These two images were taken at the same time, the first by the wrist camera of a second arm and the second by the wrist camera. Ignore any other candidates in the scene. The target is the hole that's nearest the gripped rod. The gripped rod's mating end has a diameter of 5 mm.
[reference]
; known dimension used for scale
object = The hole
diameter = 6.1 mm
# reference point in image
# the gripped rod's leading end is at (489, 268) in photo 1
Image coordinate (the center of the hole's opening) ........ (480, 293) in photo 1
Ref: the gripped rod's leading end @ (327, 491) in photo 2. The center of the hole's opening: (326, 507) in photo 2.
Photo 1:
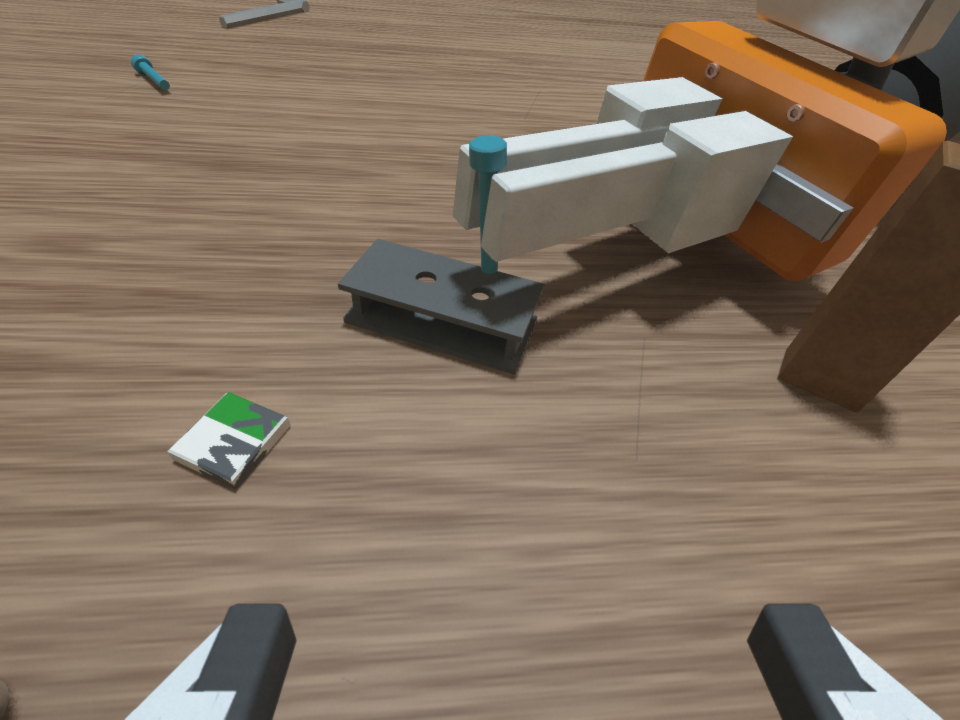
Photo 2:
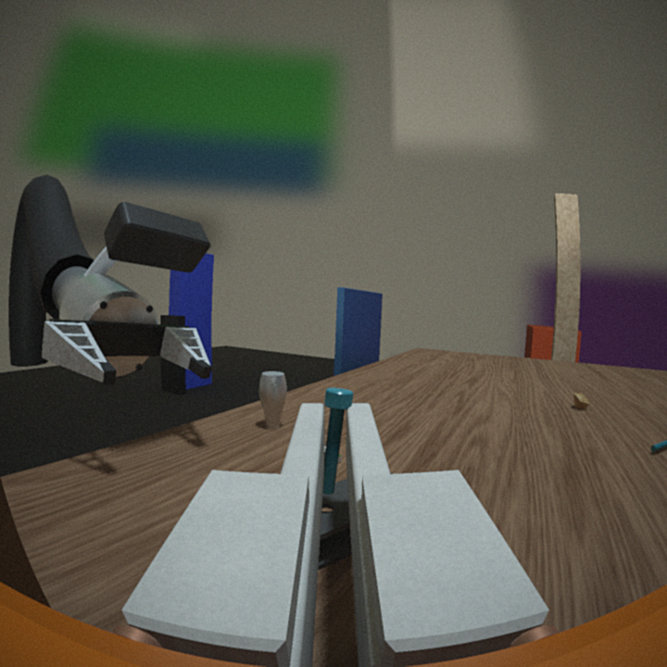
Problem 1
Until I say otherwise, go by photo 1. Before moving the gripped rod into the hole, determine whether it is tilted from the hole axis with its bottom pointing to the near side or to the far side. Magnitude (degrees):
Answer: Near side, 1°
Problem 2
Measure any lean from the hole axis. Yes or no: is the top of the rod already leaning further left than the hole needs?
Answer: yes
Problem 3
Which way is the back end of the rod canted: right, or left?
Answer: It's canted left.
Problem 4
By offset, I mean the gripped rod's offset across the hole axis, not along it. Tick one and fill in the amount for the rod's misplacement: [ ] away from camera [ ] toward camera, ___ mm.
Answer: Away from camera, 2 mm
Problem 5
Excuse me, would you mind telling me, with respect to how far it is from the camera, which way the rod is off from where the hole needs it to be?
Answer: Too far from the camera
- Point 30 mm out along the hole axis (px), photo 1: (489, 206)
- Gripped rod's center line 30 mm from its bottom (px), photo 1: (488, 172)
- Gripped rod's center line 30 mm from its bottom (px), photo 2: (337, 412)
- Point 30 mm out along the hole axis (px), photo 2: (328, 434)
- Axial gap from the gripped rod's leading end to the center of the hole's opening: 9 mm
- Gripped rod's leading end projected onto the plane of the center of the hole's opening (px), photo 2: (326, 510)
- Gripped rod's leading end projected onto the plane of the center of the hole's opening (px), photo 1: (487, 290)
